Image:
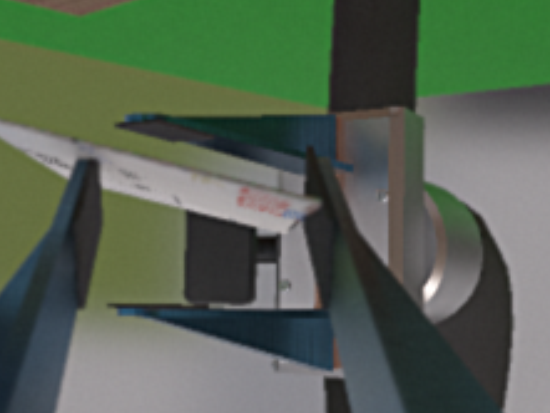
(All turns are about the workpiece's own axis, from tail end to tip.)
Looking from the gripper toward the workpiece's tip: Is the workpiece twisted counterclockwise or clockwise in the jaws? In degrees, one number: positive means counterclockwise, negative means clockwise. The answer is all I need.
-14.5
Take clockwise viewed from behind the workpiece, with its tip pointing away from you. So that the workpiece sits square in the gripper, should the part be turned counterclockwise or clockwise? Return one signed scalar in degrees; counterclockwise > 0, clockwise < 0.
14.5
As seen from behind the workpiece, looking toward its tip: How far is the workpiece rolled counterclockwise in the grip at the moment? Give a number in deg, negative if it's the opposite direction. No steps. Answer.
-14.5
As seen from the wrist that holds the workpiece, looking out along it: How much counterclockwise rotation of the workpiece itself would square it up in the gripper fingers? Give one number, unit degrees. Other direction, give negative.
14.5
